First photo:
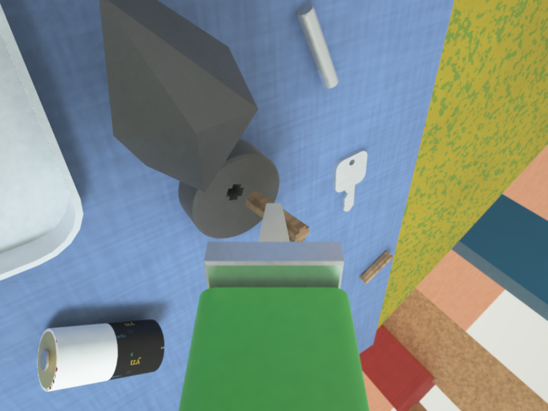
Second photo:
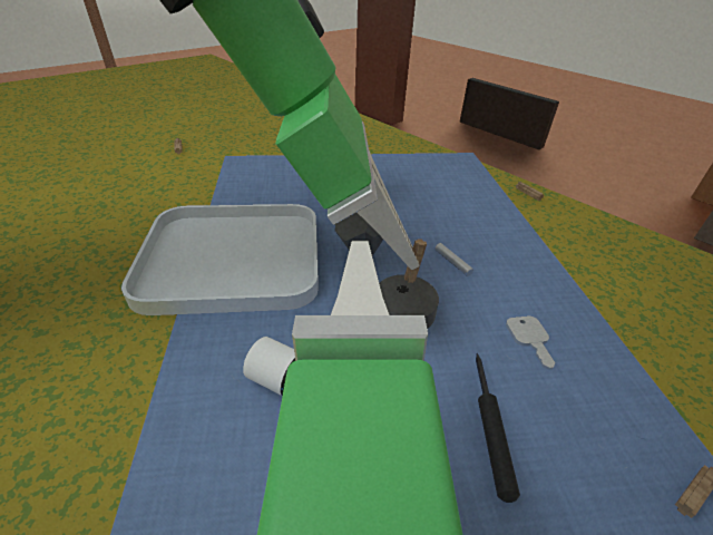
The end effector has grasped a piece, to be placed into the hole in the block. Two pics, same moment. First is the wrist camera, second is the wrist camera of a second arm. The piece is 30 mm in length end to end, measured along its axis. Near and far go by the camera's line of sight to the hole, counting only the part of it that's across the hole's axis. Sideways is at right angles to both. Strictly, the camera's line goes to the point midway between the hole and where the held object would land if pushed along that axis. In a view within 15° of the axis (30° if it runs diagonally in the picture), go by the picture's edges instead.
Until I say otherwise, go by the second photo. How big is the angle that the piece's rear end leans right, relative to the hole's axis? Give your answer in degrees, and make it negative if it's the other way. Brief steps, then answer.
Tip at [409, 279]
30 mm back along its center line: [420, 242]
If it were straight, that would be at [415, 243]
The difference has a component of 5.6 px right
At about 1.56 px/mm, that's 5.6 / 1.56 = 3.6 mm
Its rear end leans asin(3.6 / 30) = 7° that way, so its tip points left
Answer: 7
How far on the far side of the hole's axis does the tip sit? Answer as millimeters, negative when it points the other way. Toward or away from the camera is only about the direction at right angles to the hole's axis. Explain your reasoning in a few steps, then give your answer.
The second photo: tip at [409, 279], hole at [402, 289]
The first photo: tip at [253, 199], hole at [235, 192]
Let g be the gap along the axis, d the offset away from the second photo's camera, and s the offset to the right in the second photo
s ≈ 3.7 mm
In the second photo it looks 7.5 mm out along the axis: 0.75 g + 0.66 d - 0.01 s = 7.5
In the first photo it looks 7.5 mm out along the axis: 0.71 g - 0.5 d + 0.49 s = 7.5
Solving: g = 8.9 mm, d = 1.3 mm
Answer: 1.3
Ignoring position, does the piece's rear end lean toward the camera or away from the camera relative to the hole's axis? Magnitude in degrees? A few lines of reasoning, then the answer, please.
If it were straight, the piece would be seen about 50° from end-on
It's seen about 55° from end-on
Its rear end leans 55 - 50 = 5° away from the camera, so its tip points toward the camera
Answer: away, 5 degrees
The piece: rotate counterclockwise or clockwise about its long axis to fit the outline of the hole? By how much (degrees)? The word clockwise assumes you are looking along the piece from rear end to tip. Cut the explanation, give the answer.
clockwise, 17 degrees
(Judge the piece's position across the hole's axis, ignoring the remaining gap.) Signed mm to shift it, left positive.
3.7 mm
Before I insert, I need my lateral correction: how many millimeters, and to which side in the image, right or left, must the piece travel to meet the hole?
3.7 mm, left
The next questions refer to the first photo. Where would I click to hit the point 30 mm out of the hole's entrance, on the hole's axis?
[272, 231]
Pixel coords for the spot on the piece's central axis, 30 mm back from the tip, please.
[301, 233]
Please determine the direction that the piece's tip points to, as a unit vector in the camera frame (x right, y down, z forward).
[-0.66, -0.45, 0.60]
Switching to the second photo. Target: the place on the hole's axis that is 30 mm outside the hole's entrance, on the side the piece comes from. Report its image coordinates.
[407, 255]
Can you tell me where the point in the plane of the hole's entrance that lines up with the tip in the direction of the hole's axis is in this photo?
[408, 288]
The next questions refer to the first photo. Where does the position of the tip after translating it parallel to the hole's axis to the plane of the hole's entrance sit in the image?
[242, 188]
